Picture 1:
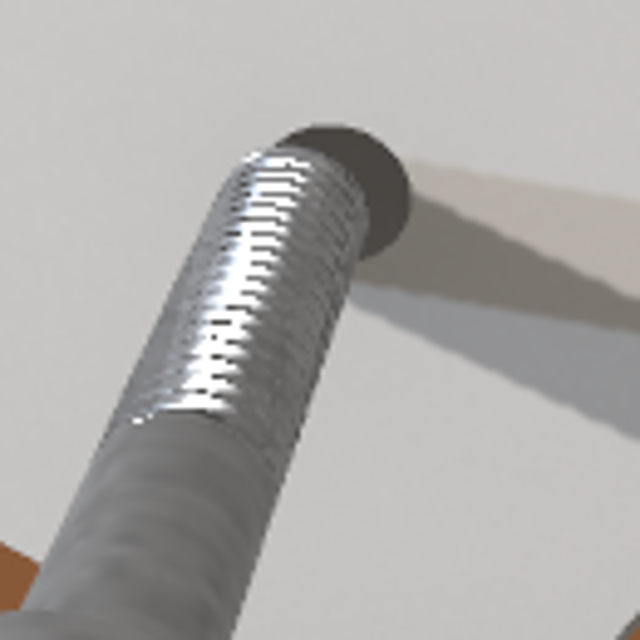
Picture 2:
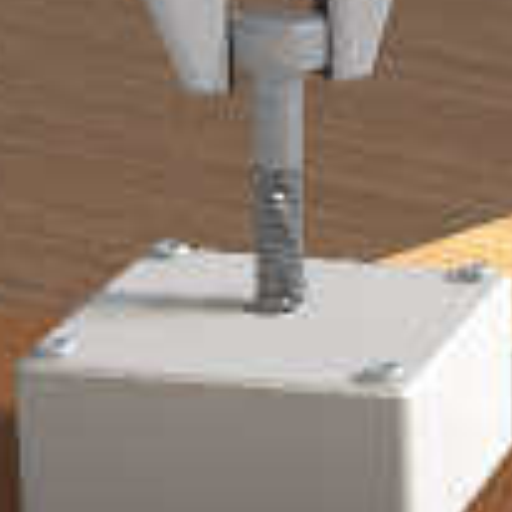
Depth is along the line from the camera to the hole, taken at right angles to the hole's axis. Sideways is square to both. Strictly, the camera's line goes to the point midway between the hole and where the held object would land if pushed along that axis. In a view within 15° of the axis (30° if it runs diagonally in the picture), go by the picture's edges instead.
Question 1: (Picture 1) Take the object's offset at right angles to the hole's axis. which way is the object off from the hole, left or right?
left
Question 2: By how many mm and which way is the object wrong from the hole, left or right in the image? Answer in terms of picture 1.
2 mm left
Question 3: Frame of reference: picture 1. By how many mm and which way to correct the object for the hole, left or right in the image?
2 mm right
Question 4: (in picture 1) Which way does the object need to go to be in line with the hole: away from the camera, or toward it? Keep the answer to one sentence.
It needs to go toward the camera.
